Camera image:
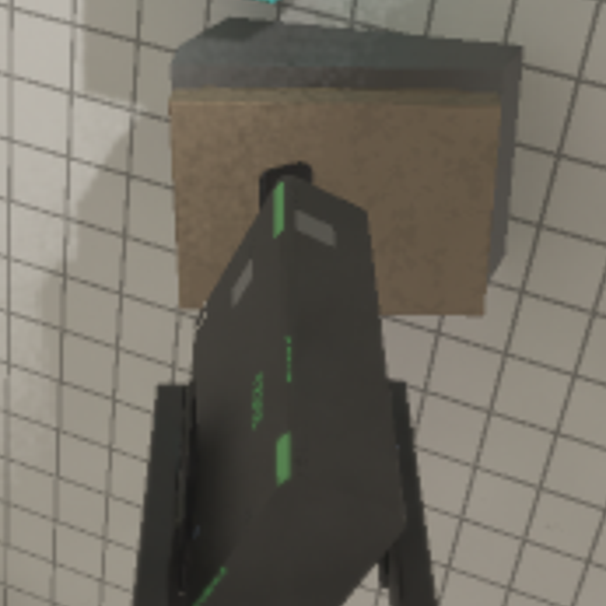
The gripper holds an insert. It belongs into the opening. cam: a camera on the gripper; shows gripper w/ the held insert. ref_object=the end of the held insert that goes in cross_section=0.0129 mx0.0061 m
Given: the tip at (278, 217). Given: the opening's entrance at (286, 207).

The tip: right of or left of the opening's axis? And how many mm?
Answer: left, 1.0 mm
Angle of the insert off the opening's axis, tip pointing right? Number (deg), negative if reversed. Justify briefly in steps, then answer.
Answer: Tip at (278, 217)
50 mm back along its center line: (281, 435)
If it were straight, that would be at (252, 388)
The difference has a component of 35.7 px right
At about 8.77 px/mm, that's 35.7 / 8.77 = 4.1 mm
Its rear end leans asin(4.1 / 50) = 5° that way, so its tip points left
=> -5
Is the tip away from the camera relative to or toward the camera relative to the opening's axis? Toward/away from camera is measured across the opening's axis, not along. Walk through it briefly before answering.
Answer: Tip at (278, 217), opening at (286, 207)
Gap along the axis ≈ 19.0 mm
Pushed straight in, it lands at (285, 171)
Its miss has a component of 35.1 px toward the camera
Scale that way ≈ 5.87 px/mm
Offset = 35.1 / 5.87 = 6.0 mm
=> toward
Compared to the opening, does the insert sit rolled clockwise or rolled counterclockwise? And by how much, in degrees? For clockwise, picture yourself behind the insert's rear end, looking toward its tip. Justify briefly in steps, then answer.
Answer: Across its tip, its midline runs from (261, 209) to (295, 225)
Matched to the opening, that would run from (258, 217) to (298, 217)
So it's rolled about 29° clockwise
=> clockwise, 29°
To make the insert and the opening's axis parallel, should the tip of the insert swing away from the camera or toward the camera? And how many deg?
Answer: away, 7°
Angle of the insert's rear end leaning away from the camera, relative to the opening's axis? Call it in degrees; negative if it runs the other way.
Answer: 7
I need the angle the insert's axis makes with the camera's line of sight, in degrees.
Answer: 30°
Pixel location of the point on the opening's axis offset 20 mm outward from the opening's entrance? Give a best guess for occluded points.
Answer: (279, 258)
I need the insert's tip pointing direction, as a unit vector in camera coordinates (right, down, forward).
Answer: [-0.02, -0.62, 0.78]
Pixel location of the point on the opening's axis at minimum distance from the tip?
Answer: (279, 255)
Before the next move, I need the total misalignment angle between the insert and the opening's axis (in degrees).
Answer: 8°
